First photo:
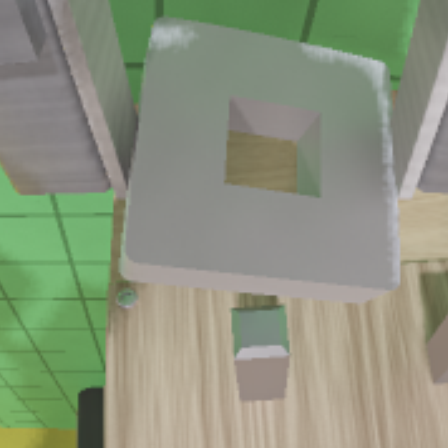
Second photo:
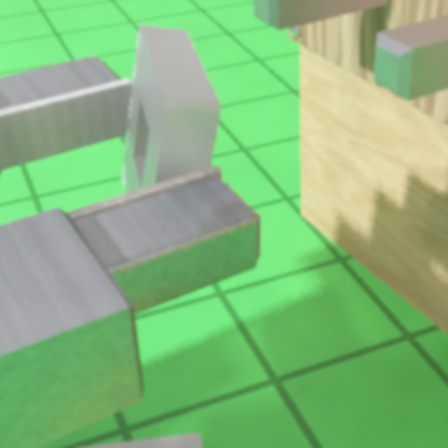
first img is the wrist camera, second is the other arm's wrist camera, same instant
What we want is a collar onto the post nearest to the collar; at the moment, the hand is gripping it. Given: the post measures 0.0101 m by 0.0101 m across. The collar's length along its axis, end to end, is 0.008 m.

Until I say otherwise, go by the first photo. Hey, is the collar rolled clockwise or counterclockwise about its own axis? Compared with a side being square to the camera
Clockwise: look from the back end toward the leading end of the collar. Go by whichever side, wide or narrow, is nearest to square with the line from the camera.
counterclockwise
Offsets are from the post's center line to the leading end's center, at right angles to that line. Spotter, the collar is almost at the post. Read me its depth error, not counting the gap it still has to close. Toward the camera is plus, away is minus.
-3.8 mm
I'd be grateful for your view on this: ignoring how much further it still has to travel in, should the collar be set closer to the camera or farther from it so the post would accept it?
closer
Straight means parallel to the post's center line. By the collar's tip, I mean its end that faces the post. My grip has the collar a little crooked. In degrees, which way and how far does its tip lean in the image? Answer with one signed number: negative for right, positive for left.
17°
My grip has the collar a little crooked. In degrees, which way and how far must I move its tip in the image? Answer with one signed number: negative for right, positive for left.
-17°
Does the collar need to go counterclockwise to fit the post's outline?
Yes
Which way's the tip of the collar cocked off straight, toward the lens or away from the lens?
Away
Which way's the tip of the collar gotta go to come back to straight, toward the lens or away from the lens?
Toward
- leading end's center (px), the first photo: (254, 173)
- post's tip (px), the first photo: (259, 328)
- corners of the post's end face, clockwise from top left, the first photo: (239, 312), (277, 309), (280, 345), (241, 347)
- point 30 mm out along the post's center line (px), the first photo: (258, 246)
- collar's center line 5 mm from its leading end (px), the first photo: (267, 156)
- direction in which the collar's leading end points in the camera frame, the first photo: [-0.29, 0.24, 0.93]
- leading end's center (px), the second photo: (189, 146)
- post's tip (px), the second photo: (386, 68)
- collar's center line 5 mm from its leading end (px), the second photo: (159, 145)
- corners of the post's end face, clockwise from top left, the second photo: (375, 45), (399, 56), (397, 92), (373, 79)
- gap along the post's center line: 41.3 mm
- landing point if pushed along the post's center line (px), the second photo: (385, 88)
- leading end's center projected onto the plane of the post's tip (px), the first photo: (257, 308)
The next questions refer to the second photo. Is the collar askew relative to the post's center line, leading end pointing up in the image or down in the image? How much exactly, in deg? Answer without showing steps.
down, 19°
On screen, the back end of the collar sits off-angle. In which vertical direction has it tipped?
Up
